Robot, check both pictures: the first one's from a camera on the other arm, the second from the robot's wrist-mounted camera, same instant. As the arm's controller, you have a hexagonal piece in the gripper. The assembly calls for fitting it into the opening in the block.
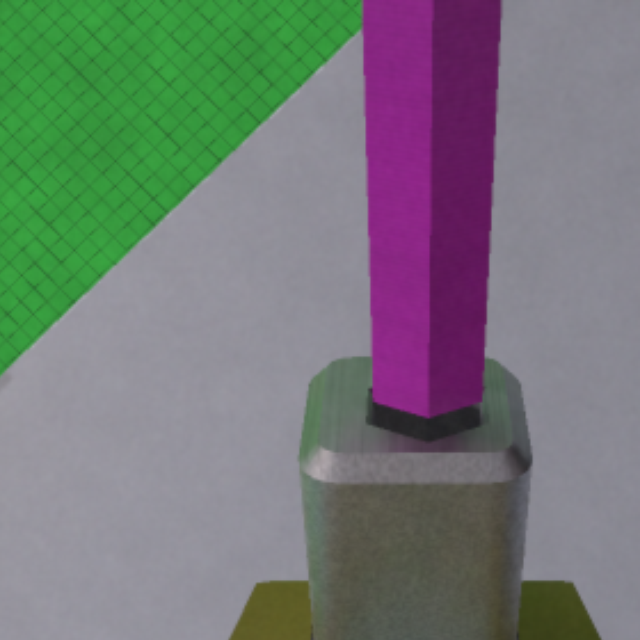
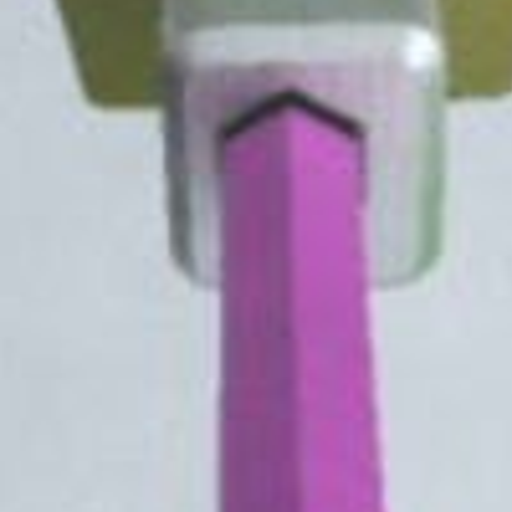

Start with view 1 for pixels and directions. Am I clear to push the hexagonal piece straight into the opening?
Yes. It's lined up and straight, so guide it straight in.
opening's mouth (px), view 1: [427, 405]
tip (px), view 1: [427, 386]
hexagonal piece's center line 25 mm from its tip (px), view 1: [430, 85]
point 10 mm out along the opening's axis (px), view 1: [428, 301]
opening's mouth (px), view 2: [289, 166]
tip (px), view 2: [290, 179]
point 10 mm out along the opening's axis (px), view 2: [292, 233]
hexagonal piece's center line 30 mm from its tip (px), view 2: [297, 404]
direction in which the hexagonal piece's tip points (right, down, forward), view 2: [-0.02, -0.67, 0.74]
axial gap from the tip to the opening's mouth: 0.002 m
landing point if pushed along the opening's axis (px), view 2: [289, 166]
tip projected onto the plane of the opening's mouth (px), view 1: [427, 405]
